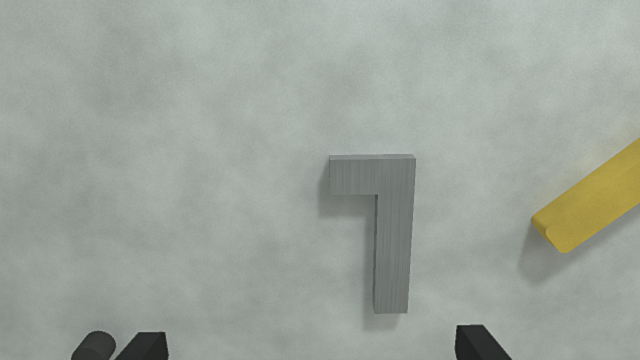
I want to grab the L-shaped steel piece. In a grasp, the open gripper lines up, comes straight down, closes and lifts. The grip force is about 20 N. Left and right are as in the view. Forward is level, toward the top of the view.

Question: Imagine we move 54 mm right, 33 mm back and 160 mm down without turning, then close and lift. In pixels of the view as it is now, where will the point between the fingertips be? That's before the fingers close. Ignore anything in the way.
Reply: (396, 220)

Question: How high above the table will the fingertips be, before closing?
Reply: 7 mm

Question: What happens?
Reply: It's held firmly, and lifts cleanly.
